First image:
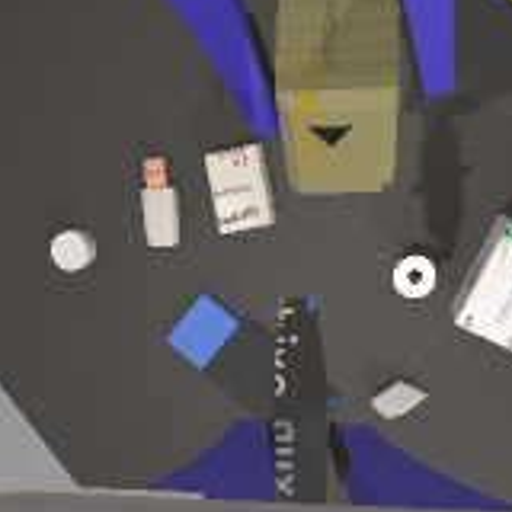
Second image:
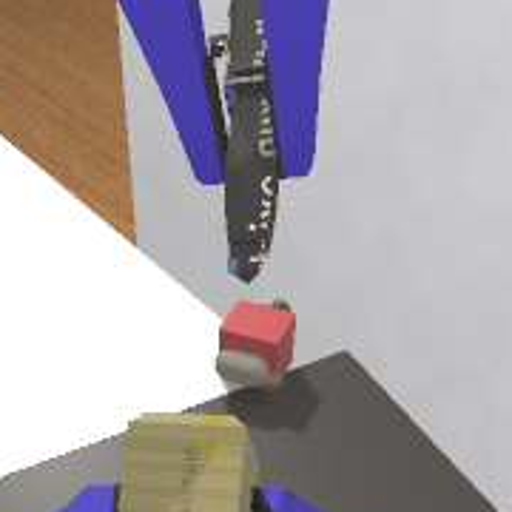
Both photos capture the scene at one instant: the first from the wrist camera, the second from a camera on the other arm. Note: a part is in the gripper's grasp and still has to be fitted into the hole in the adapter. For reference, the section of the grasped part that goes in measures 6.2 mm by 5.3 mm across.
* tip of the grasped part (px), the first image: (299, 301)
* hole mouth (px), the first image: (330, 133)
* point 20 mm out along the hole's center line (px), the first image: (327, 245)
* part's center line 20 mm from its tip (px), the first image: (301, 420)
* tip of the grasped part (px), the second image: (246, 275)
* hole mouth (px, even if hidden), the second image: (201, 423)
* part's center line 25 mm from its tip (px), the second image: (254, 150)
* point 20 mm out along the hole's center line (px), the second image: (213, 311)
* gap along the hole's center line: 28.2 mm
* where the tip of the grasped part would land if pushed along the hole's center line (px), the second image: (230, 430)
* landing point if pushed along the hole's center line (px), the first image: (303, 146)
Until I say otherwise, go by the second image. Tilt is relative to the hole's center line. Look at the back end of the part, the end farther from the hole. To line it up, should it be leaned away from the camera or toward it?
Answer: Toward it
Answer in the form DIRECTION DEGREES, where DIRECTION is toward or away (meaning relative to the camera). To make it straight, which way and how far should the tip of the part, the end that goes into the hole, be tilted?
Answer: away 6
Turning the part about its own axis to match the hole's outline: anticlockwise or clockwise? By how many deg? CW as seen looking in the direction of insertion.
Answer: Unclear from this view: somewhere between 27° clockwise and 10° anticlockwise. I'd look again from closer, or from another side.
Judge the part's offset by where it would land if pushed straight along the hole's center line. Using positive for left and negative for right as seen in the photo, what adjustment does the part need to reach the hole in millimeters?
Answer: +5.1 mm
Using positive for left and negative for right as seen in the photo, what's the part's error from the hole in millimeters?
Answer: -5.1 mm
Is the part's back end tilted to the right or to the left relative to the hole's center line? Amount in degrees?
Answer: 2° left
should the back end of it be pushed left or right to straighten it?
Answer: right
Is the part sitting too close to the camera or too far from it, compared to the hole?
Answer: Too far
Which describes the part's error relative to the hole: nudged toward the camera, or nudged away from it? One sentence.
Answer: It's nudged away from the camera.
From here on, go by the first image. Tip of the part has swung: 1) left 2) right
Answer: 1
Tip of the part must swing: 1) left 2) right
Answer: 2
